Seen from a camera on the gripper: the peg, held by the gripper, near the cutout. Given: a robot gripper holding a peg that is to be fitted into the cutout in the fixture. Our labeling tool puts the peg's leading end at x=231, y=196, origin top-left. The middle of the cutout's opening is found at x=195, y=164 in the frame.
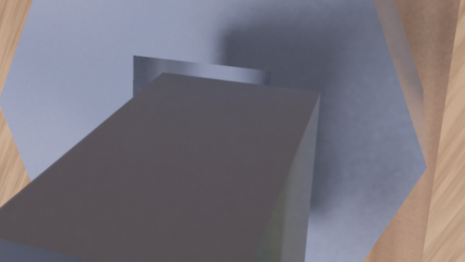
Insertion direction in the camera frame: [0.37, -0.26, 0.89]
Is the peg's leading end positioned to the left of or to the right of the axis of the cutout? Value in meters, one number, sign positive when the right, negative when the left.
0.0109
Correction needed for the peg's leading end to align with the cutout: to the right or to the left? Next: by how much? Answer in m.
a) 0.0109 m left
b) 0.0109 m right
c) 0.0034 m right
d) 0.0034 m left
a
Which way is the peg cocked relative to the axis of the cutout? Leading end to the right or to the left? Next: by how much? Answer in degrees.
0 deg
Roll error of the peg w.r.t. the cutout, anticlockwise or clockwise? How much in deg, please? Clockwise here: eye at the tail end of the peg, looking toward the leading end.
0 deg
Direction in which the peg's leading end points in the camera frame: [0.37, -0.26, 0.89]
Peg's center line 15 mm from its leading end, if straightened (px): x=206, y=241
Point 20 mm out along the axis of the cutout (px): x=161, y=212
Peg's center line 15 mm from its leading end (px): x=207, y=241
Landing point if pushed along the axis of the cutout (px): x=252, y=157
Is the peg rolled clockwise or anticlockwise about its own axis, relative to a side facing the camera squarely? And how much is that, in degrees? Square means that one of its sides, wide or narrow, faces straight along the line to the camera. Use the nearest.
Anticlockwise, 22 deg
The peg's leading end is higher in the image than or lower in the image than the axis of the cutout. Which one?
Higher
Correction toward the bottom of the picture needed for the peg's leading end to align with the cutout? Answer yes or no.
Yes
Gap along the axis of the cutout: 0.0163 m
